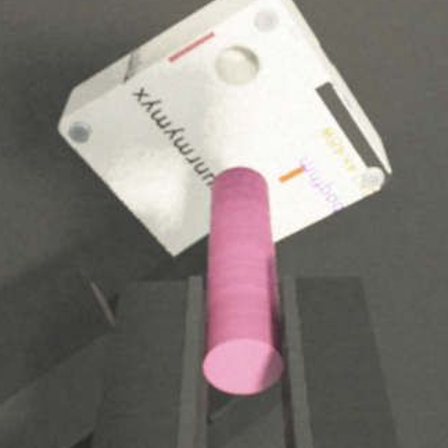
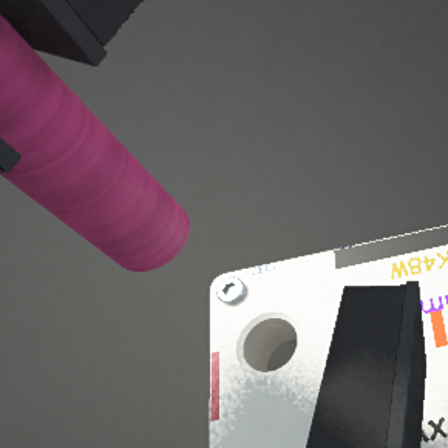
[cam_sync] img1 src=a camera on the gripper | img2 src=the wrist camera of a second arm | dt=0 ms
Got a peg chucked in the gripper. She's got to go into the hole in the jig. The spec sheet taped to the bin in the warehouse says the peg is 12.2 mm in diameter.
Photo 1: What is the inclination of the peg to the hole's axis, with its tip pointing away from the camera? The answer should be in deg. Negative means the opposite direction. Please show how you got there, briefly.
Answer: Tip at x=240, y=190
30 mm back along its center line: x=242, y=291
If it were straight, that would be at x=242, y=291
The difference has a component of 0.3 px closer to the camera
At about 4.26 px/mm, that's 0.3 / 4.26 = 0.1 mm
Its rear end leans asin(0.1 / 30) = 0° that way
Final answer: 0
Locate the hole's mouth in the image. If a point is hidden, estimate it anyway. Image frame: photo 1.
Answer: x=237, y=68
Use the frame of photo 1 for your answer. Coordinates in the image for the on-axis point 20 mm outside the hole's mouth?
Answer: x=238, y=103
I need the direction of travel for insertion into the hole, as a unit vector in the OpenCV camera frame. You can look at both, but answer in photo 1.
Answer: [-0.03, -0.53, 0.85]
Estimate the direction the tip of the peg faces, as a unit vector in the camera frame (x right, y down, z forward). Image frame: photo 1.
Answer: [-0.03, -0.53, 0.85]
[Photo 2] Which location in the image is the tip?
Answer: x=151, y=235
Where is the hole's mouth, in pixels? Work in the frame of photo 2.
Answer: x=268, y=342
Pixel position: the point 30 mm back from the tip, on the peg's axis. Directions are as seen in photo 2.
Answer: x=32, y=128
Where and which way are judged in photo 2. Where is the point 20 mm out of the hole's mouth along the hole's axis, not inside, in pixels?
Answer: x=237, y=314
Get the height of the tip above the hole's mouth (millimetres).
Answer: 57.4 mm
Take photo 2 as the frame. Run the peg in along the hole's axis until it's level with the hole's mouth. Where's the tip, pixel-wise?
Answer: x=268, y=342
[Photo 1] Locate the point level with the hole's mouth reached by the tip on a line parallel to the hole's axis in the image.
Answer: x=237, y=68
